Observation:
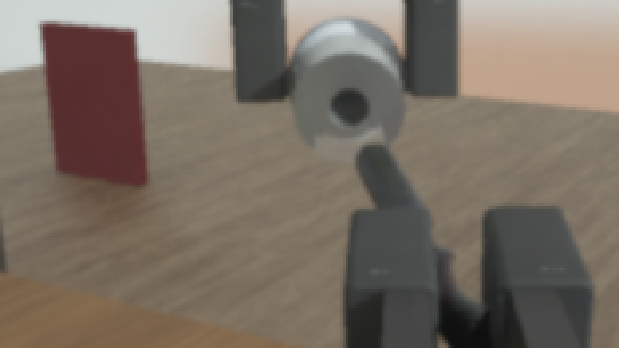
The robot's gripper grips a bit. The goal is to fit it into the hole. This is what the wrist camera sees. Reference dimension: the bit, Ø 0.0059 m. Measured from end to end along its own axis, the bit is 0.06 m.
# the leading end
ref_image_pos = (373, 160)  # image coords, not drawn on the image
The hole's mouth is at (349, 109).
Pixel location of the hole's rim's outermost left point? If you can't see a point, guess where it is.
(329, 111)

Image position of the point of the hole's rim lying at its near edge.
(347, 89)

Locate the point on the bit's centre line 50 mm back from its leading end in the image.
(455, 305)

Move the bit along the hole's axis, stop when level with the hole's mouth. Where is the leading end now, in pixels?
(368, 120)

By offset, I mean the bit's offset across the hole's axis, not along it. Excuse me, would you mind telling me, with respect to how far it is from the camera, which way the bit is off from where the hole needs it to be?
Too far from the camera

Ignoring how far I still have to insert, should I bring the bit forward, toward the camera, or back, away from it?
I should bring it forward.
